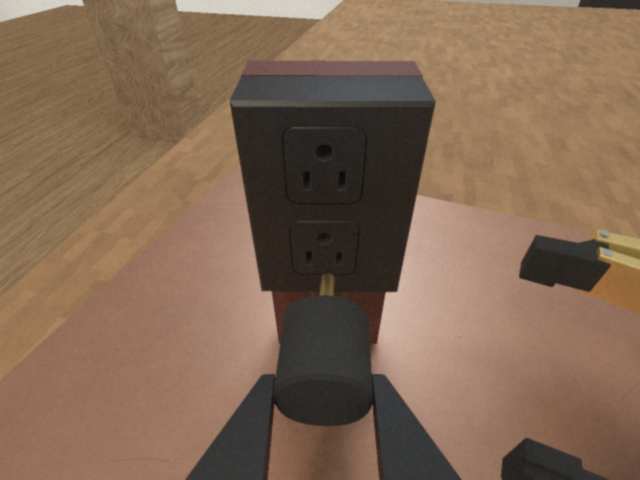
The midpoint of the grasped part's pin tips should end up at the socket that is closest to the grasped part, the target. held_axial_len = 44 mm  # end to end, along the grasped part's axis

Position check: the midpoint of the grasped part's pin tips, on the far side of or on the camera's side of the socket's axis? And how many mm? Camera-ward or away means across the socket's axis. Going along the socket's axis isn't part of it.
0.0 mm
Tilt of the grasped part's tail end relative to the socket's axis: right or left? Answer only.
left
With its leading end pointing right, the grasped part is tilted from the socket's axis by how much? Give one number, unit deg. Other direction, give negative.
+2
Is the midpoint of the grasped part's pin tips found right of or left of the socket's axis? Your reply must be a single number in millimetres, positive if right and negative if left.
+1.4
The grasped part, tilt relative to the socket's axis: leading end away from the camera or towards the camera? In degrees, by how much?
towards, 1°
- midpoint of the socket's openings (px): (324, 249)
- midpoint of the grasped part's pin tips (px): (327, 287)
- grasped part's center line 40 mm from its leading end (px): (323, 391)
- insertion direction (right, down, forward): [0.01, -0.67, 0.74]
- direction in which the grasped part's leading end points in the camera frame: [0.04, -0.68, 0.73]
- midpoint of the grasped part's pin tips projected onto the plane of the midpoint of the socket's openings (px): (327, 249)
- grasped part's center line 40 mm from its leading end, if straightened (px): (327, 390)
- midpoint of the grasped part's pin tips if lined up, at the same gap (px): (323, 287)
